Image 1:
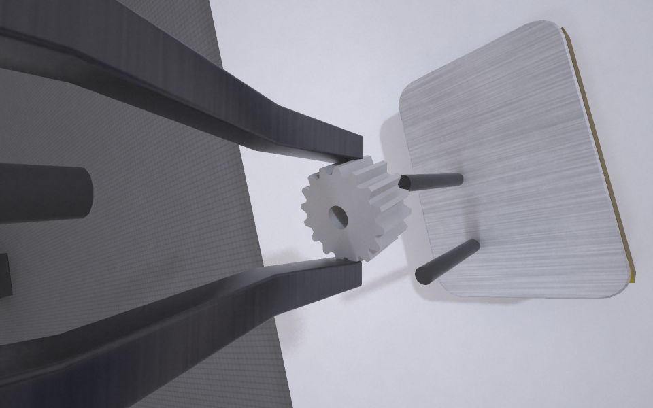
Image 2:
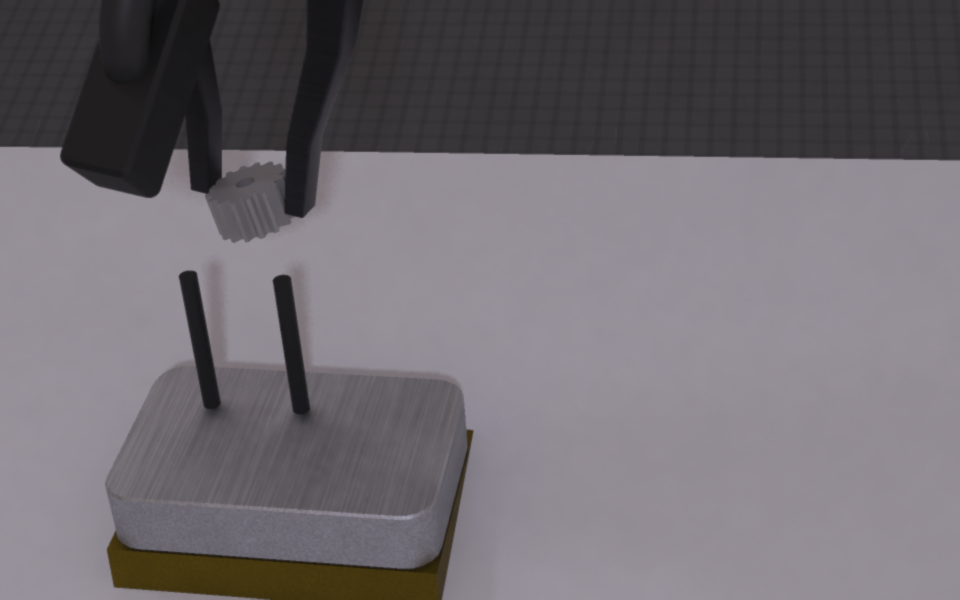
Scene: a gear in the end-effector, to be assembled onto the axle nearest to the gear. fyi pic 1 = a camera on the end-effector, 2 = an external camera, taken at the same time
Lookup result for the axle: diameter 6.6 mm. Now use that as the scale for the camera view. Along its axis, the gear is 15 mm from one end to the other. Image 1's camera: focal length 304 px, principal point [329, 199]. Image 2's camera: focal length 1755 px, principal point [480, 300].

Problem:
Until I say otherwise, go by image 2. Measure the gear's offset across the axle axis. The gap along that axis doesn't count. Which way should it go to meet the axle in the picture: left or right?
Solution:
Right

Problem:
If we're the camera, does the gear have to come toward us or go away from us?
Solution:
toward us

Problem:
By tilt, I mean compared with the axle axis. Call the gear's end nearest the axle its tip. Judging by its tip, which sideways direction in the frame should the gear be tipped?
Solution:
Left

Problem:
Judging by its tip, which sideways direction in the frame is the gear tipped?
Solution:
Right

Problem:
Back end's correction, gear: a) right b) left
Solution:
a

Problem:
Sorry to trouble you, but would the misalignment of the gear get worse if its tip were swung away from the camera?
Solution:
No
